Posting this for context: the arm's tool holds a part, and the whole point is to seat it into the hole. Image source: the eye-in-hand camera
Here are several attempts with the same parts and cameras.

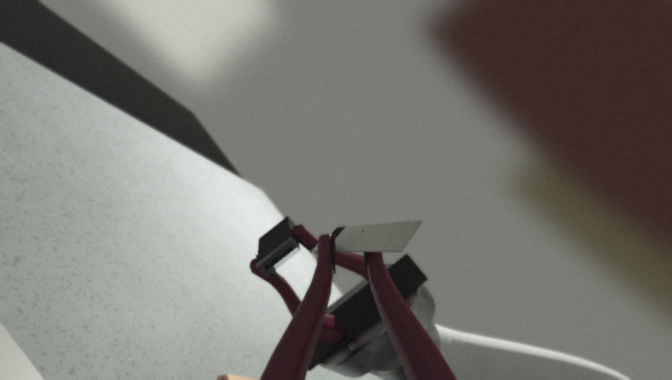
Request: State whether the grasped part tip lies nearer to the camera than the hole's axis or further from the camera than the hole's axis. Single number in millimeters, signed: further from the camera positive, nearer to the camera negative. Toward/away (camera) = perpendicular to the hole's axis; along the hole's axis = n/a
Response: -8.6
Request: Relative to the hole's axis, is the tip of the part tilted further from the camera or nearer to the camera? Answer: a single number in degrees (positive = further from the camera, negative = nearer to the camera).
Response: 17.1
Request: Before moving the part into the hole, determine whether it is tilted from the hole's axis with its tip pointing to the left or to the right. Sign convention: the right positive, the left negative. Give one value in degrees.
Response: -30.4
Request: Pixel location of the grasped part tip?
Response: x=322, y=239
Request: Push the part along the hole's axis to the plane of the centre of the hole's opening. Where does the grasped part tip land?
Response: x=320, y=233
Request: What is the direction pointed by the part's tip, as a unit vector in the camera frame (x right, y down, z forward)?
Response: [-0.60, 0.13, 0.79]
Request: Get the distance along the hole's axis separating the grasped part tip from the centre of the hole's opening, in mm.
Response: 8.1 mm

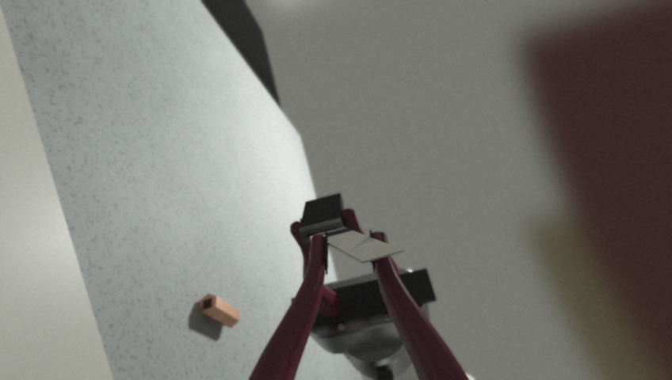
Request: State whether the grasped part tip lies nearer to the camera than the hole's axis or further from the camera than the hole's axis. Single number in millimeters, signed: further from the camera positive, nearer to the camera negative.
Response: -5.4
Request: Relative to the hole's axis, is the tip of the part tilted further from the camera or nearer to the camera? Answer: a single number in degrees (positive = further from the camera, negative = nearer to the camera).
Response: 20.8
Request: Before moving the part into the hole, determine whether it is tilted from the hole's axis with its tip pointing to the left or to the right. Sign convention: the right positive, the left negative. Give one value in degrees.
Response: -19.5
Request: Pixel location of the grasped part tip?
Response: x=329, y=231
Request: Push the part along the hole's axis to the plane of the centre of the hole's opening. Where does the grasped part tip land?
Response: x=329, y=224
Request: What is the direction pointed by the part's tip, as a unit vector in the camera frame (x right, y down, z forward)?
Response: [-0.35, -0.05, 0.94]
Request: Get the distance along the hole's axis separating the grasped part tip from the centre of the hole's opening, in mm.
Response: 7.5 mm

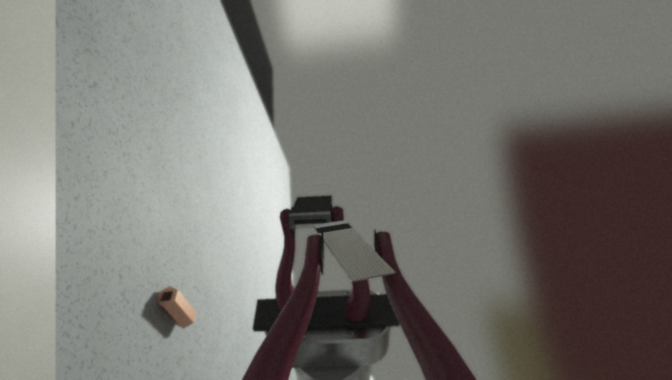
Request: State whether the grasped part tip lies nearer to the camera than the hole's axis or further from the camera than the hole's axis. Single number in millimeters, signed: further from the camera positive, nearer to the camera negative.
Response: -6.8
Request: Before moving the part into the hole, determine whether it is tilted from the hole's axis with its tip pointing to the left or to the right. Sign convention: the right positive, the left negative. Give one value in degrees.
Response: -17.5
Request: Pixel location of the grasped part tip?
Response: x=329, y=223
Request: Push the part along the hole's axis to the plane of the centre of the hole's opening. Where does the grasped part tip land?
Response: x=330, y=212
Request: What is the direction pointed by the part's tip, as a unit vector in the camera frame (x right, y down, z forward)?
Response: [-0.29, -0.25, 0.93]
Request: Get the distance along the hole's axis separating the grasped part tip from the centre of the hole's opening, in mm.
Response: 16.9 mm

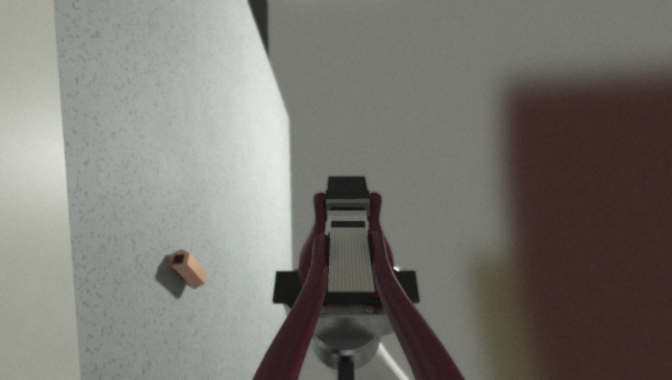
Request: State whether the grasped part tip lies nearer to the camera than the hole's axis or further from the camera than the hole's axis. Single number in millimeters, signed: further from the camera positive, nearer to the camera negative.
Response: 0.2
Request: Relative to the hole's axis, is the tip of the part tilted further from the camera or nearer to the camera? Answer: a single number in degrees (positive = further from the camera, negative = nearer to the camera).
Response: 0.0
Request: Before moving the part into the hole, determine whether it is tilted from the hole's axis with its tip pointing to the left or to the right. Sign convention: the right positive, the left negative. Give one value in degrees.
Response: 0.1
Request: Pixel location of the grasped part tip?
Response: x=347, y=217
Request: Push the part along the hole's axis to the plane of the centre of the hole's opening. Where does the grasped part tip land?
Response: x=347, y=210
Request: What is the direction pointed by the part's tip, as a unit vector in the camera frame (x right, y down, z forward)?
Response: [0.01, -0.39, 0.92]
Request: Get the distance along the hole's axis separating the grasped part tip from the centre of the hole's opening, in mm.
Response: 8.1 mm

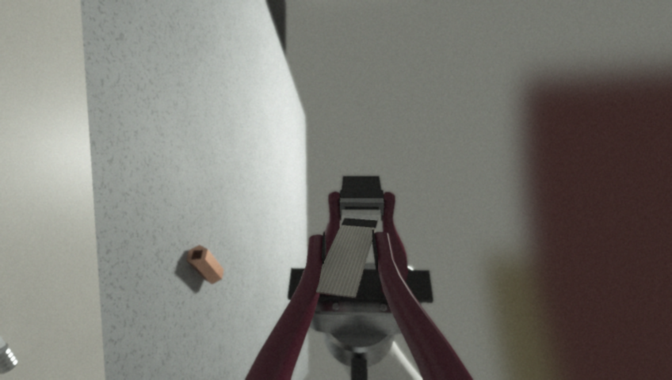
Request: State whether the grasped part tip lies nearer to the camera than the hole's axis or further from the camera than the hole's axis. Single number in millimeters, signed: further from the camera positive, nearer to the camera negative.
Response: -1.9
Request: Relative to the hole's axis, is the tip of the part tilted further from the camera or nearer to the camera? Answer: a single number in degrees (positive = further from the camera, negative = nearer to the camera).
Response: -2.8
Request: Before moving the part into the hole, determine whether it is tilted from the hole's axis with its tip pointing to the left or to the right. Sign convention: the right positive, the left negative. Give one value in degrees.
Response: 11.6
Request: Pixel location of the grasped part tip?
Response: x=362, y=215
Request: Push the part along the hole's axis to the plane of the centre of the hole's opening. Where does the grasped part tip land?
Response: x=362, y=205
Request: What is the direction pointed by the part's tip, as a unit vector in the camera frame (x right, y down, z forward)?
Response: [0.25, -0.43, 0.87]
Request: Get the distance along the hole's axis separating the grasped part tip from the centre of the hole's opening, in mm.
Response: 11.1 mm

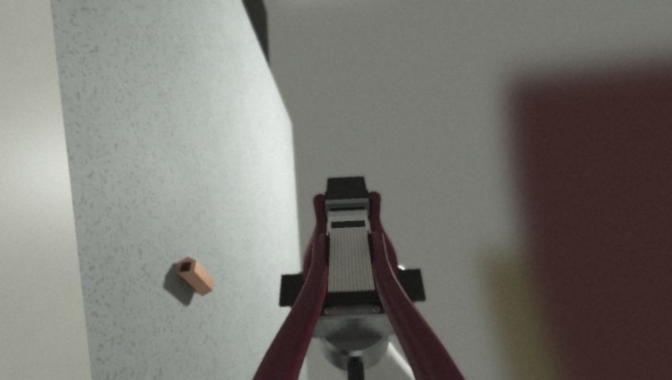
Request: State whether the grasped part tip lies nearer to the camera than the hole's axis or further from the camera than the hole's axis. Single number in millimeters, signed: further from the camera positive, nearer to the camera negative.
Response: 0.0
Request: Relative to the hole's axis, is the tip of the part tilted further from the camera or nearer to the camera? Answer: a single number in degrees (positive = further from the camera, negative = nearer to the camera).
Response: 0.0
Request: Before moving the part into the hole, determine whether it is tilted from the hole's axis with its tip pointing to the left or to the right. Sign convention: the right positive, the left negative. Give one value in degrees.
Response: 0.0
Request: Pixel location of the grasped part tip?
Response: x=347, y=217
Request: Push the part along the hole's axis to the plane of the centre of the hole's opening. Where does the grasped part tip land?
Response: x=347, y=209
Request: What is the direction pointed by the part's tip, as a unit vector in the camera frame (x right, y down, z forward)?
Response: [0.01, -0.38, 0.93]
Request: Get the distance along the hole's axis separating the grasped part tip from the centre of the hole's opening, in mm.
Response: 8.9 mm

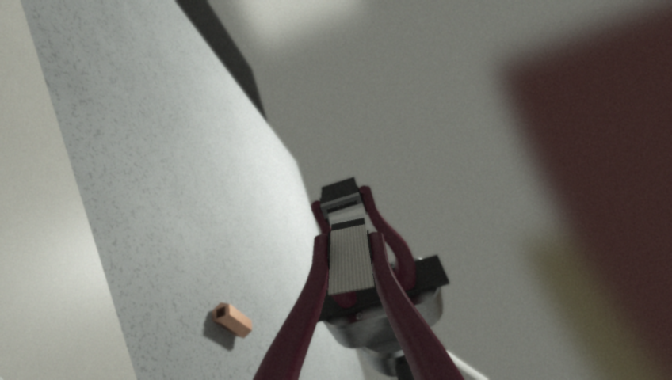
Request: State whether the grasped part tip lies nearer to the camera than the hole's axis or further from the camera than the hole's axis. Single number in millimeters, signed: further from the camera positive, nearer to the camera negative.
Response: -2.2
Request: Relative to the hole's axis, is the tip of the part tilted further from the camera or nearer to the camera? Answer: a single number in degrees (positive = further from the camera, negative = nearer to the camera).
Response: -4.7
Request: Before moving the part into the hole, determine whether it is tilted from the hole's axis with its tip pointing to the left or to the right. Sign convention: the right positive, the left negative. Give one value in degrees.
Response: 2.6
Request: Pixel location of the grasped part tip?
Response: x=347, y=217
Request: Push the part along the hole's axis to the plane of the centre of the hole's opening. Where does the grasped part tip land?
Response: x=345, y=202
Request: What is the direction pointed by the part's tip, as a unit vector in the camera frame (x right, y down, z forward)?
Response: [0.01, -0.38, 0.93]
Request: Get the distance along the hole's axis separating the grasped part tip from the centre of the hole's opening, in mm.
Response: 21.4 mm

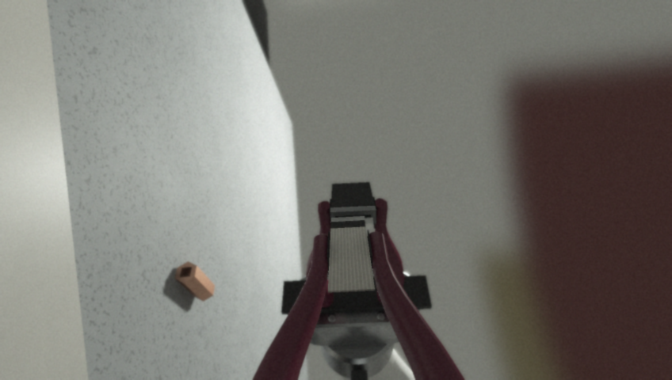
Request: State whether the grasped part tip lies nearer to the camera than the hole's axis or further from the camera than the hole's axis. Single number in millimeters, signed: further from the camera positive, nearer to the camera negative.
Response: -1.2
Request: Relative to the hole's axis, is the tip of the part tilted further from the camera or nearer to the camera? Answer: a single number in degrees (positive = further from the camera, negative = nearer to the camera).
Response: 0.0
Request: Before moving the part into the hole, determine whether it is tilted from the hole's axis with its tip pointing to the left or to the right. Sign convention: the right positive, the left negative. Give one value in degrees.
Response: 0.0
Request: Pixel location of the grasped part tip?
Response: x=347, y=217
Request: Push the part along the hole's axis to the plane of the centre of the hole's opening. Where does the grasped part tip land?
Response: x=347, y=215
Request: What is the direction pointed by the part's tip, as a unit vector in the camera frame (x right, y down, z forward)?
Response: [0.01, -0.38, 0.93]
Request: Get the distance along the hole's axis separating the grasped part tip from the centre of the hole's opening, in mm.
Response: 2.1 mm
